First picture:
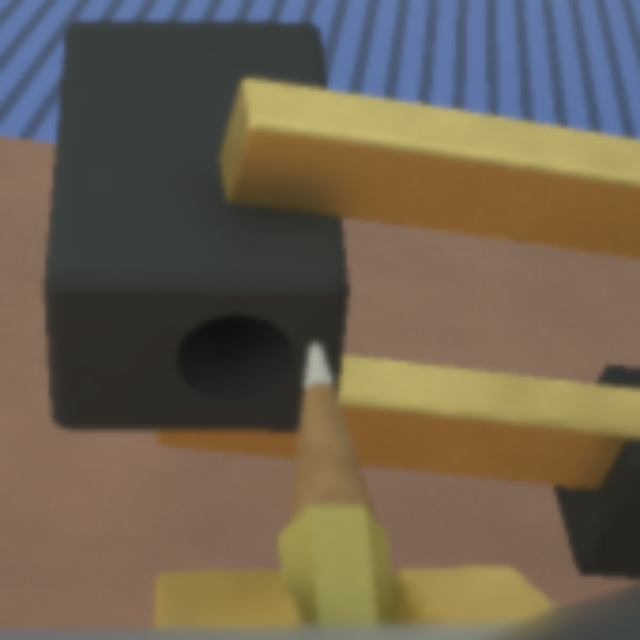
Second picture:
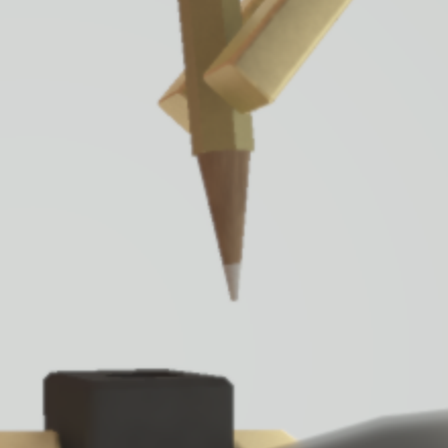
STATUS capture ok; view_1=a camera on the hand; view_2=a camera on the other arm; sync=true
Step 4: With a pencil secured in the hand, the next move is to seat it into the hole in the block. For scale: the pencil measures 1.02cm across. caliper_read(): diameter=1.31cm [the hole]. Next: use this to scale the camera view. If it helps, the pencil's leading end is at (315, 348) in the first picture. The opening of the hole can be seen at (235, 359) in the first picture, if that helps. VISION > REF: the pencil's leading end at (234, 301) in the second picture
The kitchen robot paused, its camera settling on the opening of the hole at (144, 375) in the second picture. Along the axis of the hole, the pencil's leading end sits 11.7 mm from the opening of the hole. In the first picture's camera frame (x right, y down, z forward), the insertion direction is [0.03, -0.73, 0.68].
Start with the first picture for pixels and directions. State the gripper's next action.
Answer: Swing the pencil's back end 4° nearer to the camera, pivoting on its leading end. Shift the pencil 8.4 mm to the left and 12.1 mm further from the camera. Then push it straight in.
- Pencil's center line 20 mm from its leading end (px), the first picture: (330, 504)
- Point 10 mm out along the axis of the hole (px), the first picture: (237, 424)
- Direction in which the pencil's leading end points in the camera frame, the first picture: [0.01, -0.78, 0.63]
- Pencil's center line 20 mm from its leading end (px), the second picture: (225, 175)
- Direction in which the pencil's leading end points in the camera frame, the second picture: [0.07, 0.99, 0.07]
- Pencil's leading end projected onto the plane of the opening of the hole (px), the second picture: (235, 375)
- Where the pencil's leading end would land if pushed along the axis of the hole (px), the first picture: (309, 272)
